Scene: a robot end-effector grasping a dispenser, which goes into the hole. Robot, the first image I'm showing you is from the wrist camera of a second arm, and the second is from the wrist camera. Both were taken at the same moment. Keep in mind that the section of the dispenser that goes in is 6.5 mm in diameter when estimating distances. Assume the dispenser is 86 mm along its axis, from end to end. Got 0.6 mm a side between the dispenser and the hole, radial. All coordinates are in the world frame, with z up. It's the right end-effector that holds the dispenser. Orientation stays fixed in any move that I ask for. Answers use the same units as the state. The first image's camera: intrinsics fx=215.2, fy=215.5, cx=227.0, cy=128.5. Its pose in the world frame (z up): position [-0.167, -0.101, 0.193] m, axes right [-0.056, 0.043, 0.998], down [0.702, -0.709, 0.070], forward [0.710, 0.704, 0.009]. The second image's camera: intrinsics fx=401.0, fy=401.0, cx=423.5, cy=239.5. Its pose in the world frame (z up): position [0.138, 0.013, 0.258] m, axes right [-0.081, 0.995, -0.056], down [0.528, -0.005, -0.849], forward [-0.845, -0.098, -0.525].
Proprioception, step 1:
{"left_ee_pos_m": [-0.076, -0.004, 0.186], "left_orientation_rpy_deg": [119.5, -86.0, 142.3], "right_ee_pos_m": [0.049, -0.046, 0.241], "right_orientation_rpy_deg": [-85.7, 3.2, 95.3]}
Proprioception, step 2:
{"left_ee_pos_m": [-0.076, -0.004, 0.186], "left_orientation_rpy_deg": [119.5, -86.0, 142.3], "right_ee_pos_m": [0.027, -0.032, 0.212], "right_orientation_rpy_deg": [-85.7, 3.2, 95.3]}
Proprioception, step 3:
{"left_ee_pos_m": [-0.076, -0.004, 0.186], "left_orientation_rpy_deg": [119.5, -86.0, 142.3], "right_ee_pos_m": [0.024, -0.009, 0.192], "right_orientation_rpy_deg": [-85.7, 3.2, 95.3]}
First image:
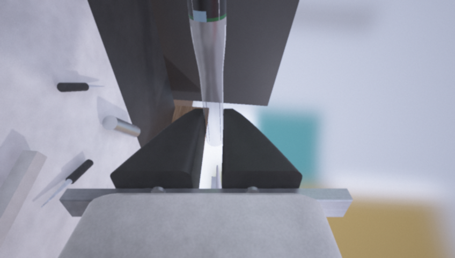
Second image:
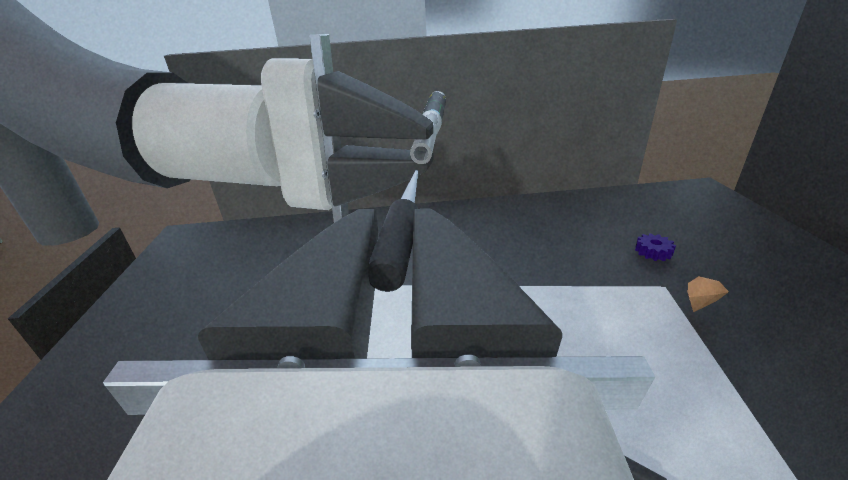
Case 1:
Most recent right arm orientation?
[-85.7, 3.2, 95.3]
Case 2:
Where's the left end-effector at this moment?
[-0.076, -0.004, 0.186]
